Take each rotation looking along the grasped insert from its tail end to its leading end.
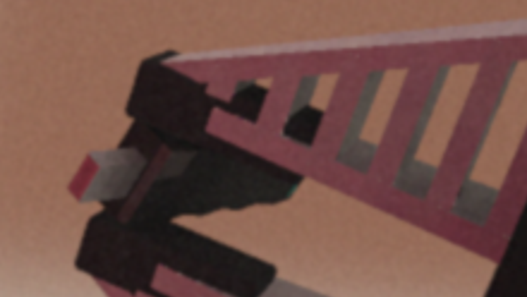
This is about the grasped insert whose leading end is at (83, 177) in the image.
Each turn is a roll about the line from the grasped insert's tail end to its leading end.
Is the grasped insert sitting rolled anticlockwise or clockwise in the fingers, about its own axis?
anticlockwise
